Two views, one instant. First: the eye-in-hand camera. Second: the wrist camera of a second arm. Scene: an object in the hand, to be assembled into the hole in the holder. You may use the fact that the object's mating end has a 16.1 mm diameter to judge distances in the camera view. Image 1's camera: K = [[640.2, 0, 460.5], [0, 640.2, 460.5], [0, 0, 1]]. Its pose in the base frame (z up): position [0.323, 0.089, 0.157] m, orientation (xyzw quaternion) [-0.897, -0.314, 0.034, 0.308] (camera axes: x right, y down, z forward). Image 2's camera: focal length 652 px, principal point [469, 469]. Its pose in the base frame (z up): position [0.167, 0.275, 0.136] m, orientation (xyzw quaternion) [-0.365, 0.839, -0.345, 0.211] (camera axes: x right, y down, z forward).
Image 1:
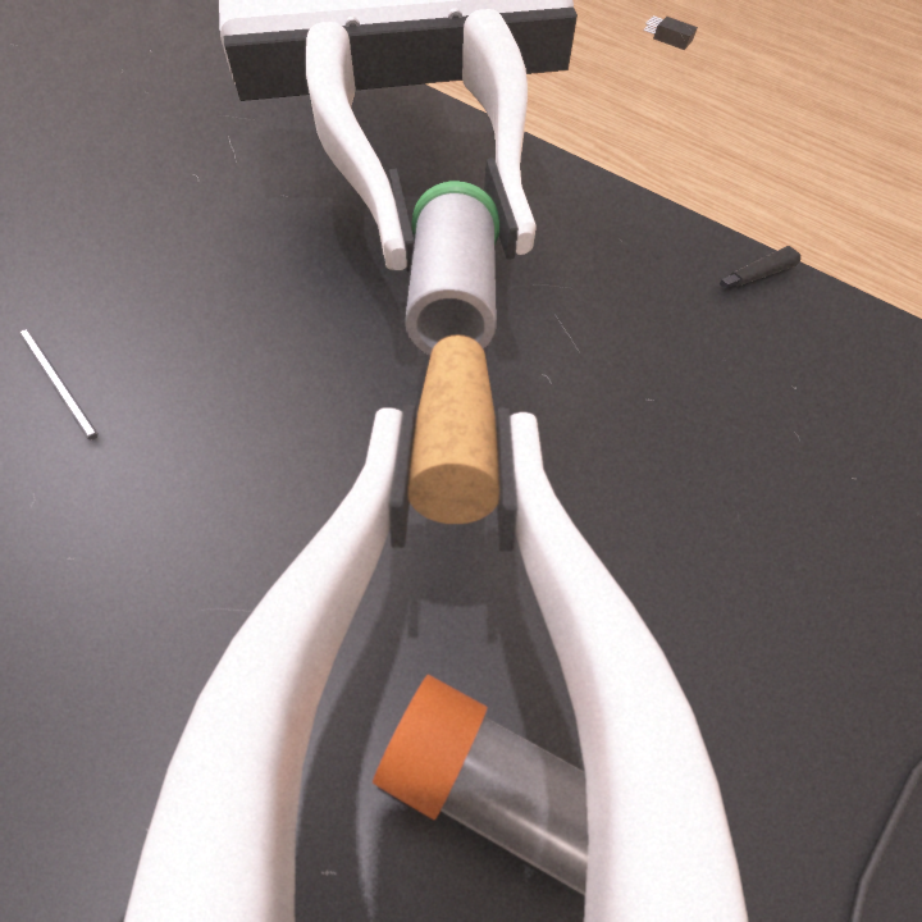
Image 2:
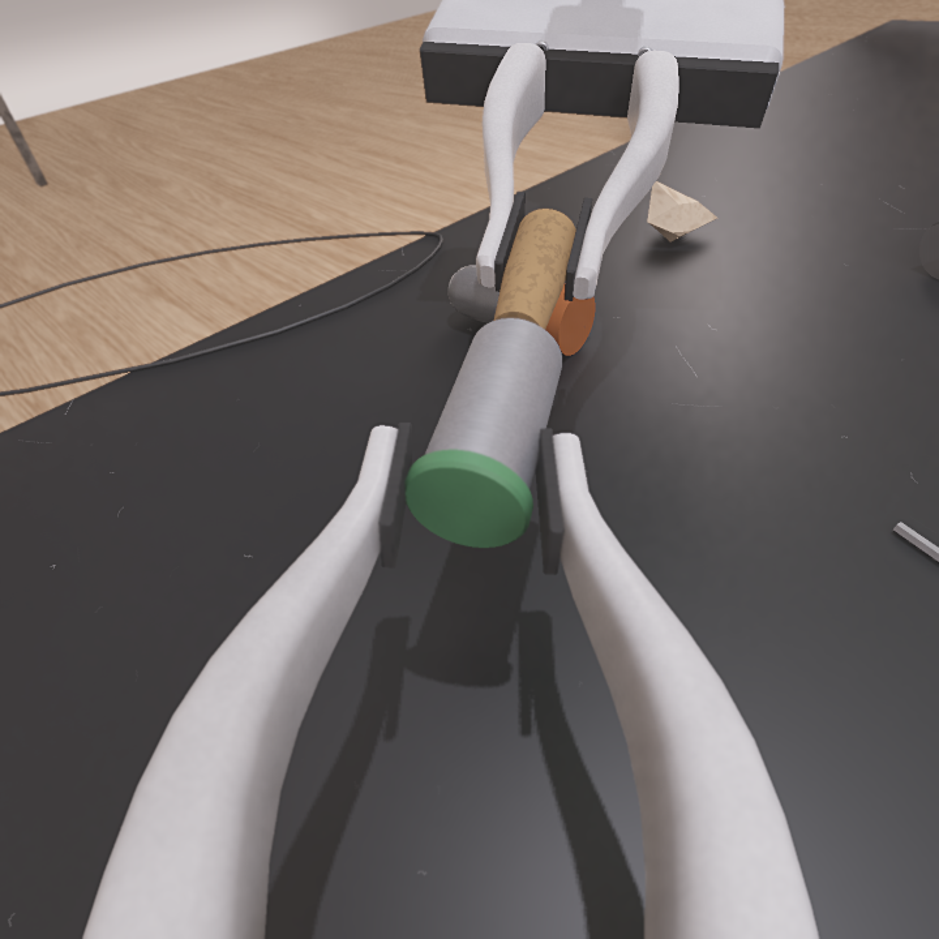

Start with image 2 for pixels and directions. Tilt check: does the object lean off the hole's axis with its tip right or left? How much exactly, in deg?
1 degree right

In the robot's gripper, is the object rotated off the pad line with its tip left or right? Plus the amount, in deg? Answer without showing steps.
0 degrees

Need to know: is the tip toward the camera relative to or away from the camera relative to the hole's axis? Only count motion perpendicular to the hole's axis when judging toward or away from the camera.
away

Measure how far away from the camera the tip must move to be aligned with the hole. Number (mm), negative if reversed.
-1.2

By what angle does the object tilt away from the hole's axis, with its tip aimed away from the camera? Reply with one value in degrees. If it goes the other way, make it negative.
4

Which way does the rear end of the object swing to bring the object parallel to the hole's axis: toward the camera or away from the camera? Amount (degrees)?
4 degrees away
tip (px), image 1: [458, 358]
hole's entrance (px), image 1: [450, 326]
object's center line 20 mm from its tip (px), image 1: [456, 416]
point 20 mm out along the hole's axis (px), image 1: [447, 384]
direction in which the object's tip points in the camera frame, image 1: [0.02, -0.72, 0.69]
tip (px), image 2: [517, 332]
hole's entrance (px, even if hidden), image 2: [516, 356]
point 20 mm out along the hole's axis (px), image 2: [532, 308]
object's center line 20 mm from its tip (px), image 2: [532, 282]
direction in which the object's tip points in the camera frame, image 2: [-0.25, 0.77, -0.58]
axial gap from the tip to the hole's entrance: 10.5 mm
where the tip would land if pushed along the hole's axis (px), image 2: [507, 358]
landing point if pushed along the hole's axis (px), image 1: [459, 329]
